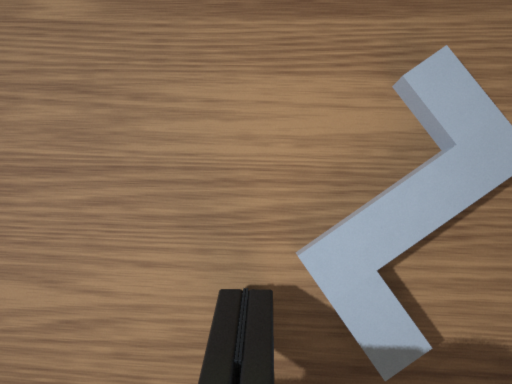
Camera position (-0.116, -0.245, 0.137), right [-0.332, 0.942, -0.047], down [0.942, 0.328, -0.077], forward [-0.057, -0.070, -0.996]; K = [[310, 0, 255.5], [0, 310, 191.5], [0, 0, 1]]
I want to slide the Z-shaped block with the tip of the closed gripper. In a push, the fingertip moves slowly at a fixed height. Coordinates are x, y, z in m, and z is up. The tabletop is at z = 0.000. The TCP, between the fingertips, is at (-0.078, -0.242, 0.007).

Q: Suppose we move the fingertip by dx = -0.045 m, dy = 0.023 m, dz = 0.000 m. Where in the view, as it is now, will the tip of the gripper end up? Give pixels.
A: (335, 221)

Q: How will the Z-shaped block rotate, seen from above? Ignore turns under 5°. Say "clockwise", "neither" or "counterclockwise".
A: clockwise

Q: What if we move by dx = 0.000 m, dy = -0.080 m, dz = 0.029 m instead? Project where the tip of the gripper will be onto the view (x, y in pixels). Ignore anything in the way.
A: (16, 246)
